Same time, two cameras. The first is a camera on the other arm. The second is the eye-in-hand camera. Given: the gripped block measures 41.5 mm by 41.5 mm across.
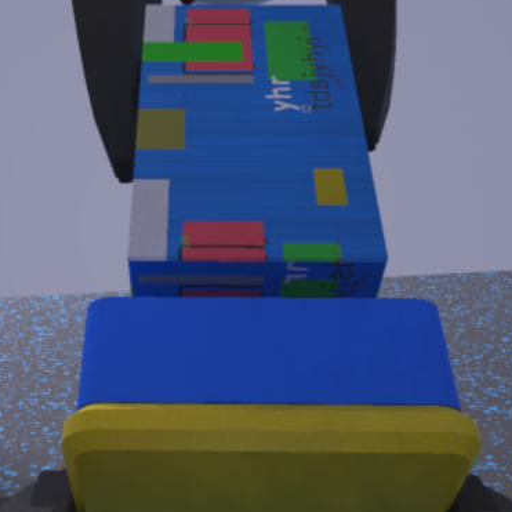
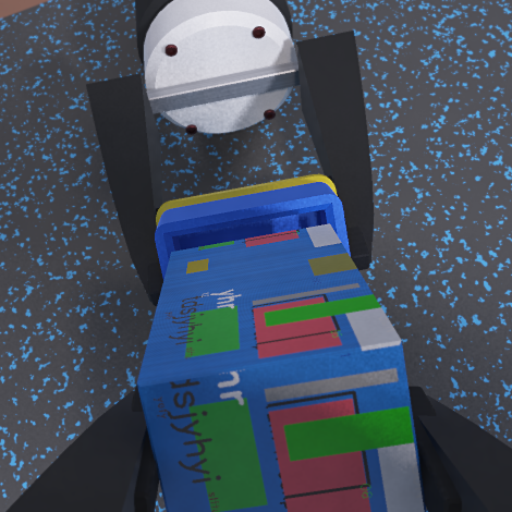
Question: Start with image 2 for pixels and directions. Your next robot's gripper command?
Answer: It's lined up and straight, so slide it straight in.

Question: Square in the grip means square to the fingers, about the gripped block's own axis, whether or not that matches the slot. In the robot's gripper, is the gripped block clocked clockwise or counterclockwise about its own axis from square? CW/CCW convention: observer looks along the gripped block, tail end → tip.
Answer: Counterclockwise

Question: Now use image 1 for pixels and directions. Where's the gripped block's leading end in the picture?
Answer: (250, 333)

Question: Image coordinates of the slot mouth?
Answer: (253, 389)

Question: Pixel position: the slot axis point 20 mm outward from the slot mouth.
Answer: (248, 294)

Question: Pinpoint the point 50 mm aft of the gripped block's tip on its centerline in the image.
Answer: (241, 140)

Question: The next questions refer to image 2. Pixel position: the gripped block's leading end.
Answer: (263, 311)

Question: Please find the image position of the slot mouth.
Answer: (261, 298)

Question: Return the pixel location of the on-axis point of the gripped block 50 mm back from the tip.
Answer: (279, 412)

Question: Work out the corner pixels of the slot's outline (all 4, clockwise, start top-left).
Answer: (171, 238), (326, 211), (349, 355), (201, 379)

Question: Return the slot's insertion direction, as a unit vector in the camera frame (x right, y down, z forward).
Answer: [0.04, -0.20, 0.98]

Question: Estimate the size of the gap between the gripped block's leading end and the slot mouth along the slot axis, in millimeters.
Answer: 11 mm

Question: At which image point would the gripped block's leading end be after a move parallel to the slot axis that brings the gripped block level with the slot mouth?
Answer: (261, 296)

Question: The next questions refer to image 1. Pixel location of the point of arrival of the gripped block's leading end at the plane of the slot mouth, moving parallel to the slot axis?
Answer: (253, 388)
